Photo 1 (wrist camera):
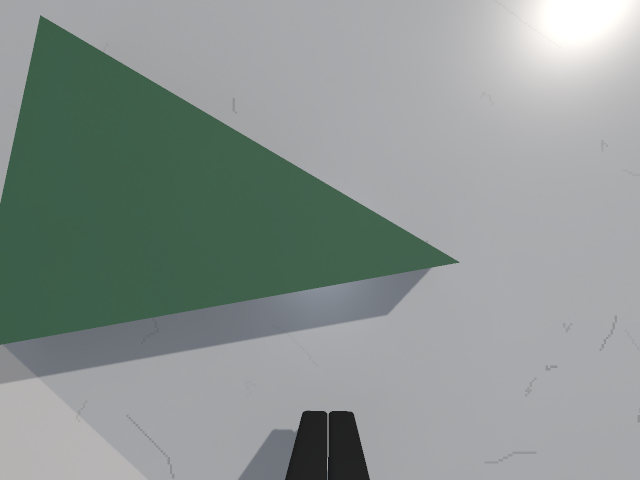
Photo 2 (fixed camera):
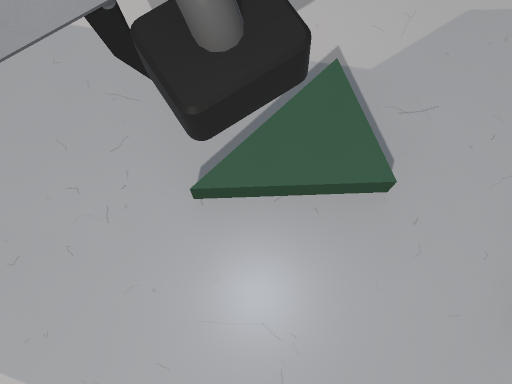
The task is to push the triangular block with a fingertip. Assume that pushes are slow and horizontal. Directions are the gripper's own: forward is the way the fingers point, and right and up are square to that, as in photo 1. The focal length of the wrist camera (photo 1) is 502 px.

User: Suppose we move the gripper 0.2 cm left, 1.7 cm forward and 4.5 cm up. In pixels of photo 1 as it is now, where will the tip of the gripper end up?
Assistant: [321, 206]

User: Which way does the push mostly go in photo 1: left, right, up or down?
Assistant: up

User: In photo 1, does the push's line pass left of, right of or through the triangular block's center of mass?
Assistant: Right of it

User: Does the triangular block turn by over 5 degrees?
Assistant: Yes.

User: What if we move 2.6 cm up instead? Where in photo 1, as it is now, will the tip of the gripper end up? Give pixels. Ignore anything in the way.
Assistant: [328, 328]

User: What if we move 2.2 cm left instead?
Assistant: [219, 445]
